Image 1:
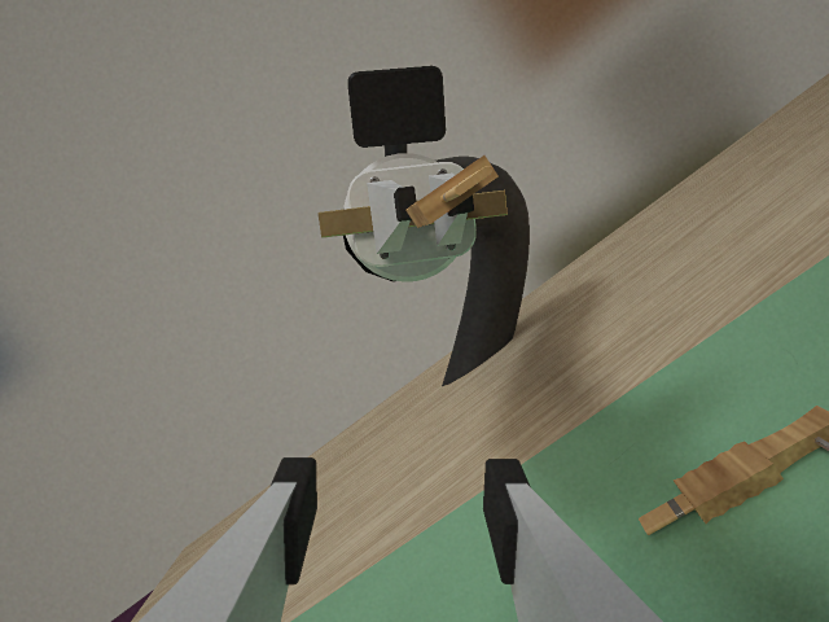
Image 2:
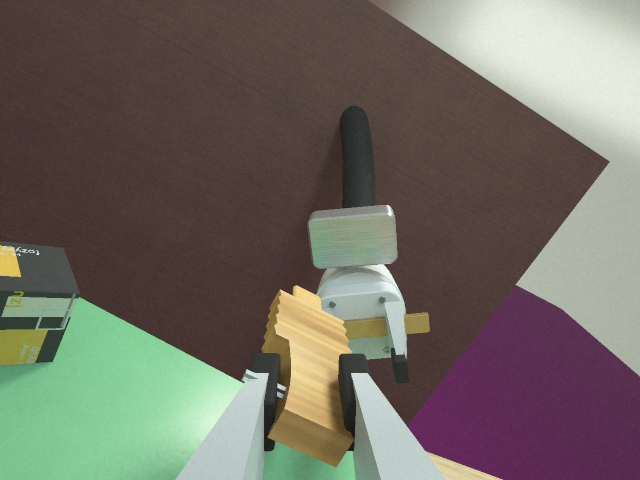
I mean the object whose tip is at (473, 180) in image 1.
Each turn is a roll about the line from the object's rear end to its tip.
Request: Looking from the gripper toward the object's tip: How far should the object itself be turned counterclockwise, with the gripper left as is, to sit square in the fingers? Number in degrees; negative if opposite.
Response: 27
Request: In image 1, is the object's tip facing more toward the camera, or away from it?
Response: toward
